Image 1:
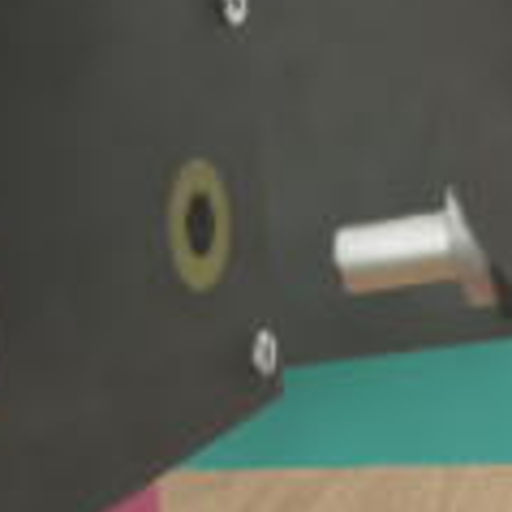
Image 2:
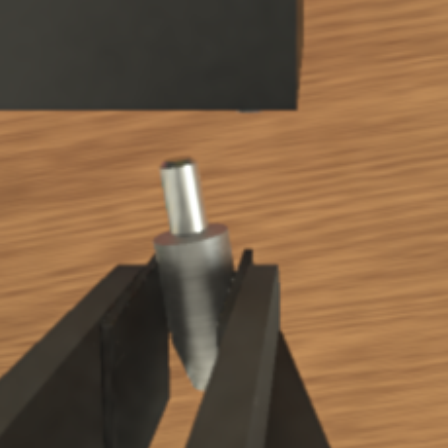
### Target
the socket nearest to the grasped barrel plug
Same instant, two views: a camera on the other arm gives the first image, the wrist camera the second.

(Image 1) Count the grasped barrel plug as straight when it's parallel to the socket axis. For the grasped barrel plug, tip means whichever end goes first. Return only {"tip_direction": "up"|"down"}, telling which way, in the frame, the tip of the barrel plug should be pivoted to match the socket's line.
{"tip_direction": "up"}
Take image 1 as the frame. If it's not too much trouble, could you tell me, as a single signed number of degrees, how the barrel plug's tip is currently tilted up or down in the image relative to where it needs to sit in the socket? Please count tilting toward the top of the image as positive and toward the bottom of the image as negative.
-8°
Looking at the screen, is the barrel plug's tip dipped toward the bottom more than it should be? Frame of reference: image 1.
Yes
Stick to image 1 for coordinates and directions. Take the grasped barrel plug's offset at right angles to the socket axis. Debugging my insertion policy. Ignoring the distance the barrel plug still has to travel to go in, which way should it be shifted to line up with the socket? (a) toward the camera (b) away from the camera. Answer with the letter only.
b
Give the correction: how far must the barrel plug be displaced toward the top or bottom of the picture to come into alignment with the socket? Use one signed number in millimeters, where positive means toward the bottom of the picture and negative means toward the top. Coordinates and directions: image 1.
-3.4 mm
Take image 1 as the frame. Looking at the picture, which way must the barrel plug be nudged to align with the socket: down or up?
Up
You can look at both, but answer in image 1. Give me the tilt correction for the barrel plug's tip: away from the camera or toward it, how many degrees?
Away from the camera, 7°
